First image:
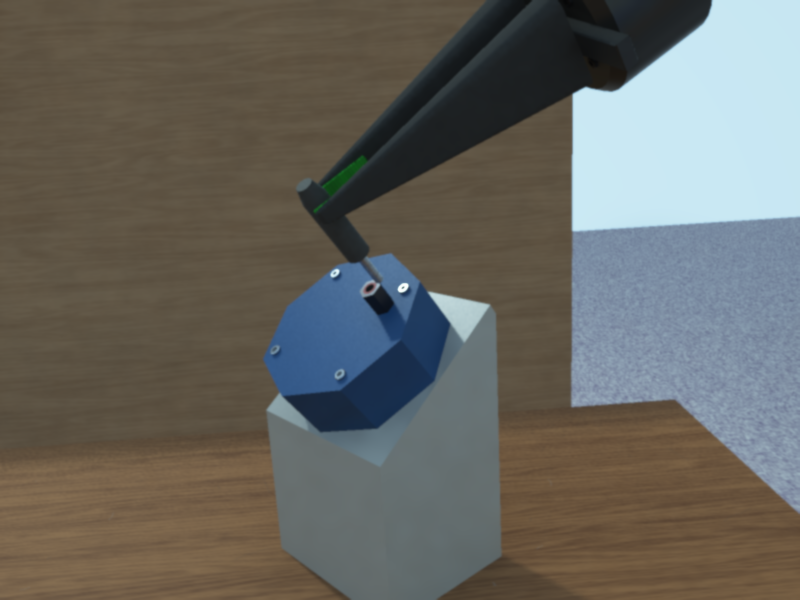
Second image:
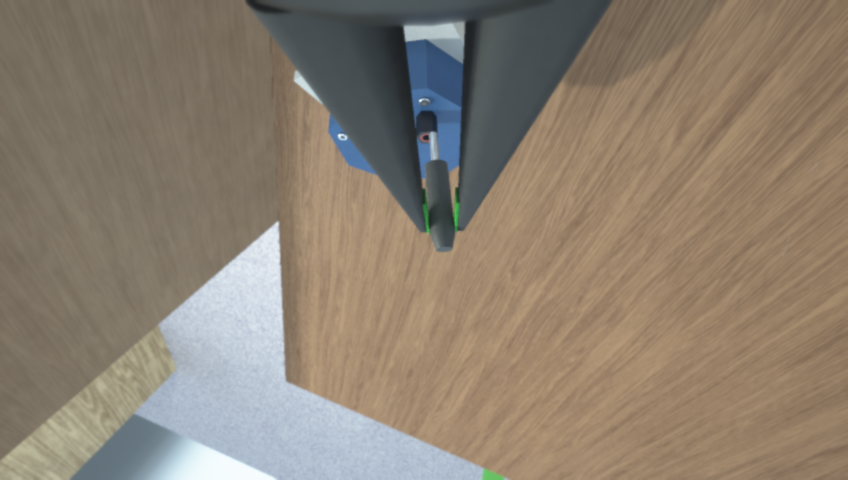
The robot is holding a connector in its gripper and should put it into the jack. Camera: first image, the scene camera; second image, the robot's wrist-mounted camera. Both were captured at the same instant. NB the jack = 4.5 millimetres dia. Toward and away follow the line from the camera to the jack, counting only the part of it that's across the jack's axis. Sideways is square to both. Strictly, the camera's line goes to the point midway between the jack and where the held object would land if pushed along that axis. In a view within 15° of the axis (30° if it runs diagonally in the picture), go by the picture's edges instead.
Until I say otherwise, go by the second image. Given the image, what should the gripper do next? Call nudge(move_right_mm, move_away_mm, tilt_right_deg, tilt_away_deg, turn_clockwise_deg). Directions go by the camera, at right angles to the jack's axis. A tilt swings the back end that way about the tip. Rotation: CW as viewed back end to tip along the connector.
nudge(-3.0, 5.6, -3, 0, 0)
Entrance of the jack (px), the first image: [369, 288]
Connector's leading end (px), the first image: [380, 280]
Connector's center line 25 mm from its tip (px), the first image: [349, 242]
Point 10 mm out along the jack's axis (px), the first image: [357, 273]
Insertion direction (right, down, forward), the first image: [0.50, 0.64, 0.59]
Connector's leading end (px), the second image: [433, 133]
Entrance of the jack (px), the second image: [426, 137]
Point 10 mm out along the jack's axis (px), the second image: [427, 155]
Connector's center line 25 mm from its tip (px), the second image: [437, 179]
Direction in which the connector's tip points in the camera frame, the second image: [-0.07, -0.94, 0.34]
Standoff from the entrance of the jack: 2 mm
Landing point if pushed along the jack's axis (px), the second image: [432, 130]
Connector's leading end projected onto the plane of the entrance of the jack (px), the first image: [382, 283]

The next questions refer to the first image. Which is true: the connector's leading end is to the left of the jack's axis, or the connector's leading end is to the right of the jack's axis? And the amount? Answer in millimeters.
5 mm right

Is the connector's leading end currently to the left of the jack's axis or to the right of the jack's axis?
Right

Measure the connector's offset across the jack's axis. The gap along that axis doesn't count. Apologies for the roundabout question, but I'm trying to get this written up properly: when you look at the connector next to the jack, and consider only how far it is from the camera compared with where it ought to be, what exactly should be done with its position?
Move it farther from the camera

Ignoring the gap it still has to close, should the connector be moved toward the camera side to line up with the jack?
No
